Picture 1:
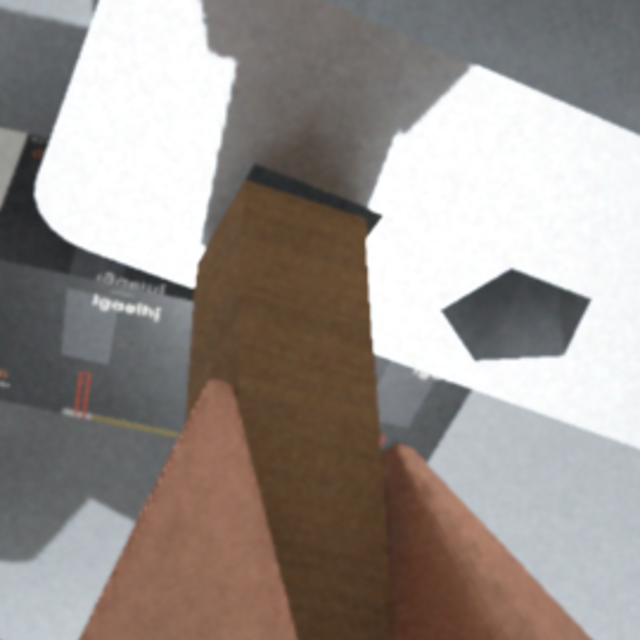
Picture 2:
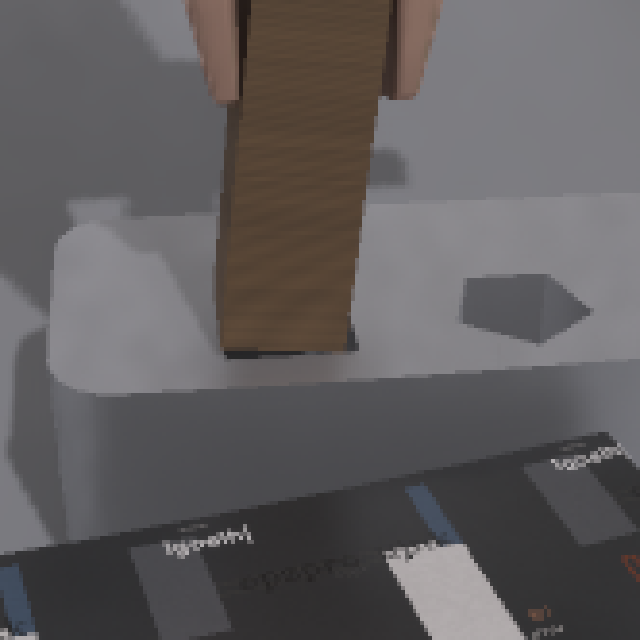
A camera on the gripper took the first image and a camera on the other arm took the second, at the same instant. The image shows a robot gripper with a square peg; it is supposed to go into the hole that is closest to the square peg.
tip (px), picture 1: (278, 242)
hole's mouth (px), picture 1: (291, 235)
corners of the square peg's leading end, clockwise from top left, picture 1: (244, 179), (366, 219), (308, 297), (195, 263)
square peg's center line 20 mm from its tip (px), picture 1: (278, 367)
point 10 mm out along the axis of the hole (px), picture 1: (284, 292)
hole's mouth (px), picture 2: (285, 320)
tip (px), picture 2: (276, 317)
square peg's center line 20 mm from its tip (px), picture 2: (291, 185)
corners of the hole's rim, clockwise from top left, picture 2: (216, 290), (340, 283), (359, 351), (225, 359)
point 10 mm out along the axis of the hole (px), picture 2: (285, 256)
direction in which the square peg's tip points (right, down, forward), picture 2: [-0.12, 0.89, 0.44]
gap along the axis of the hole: 1.0 mm
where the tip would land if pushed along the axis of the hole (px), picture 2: (276, 324)
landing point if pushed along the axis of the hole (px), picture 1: (279, 236)

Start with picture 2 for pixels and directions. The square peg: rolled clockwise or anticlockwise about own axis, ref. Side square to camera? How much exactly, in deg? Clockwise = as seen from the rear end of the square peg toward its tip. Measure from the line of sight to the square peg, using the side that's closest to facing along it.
8.5 degrees anticlockwise

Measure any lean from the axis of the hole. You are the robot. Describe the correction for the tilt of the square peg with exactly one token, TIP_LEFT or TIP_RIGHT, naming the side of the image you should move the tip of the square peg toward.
TIP_RIGHT

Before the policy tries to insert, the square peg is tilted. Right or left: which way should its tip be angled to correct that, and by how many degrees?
Right, 5.5 degrees

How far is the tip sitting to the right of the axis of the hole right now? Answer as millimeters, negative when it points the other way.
-1.2

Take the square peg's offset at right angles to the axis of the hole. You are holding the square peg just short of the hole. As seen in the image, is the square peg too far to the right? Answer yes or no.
No

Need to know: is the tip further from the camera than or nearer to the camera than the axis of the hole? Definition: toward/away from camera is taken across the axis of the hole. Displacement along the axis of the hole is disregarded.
nearer

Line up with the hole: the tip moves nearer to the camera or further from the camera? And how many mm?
1.1 mm further

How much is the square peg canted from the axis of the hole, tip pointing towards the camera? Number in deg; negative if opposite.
1.0

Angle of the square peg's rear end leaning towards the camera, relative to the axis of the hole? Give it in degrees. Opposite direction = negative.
-1.0
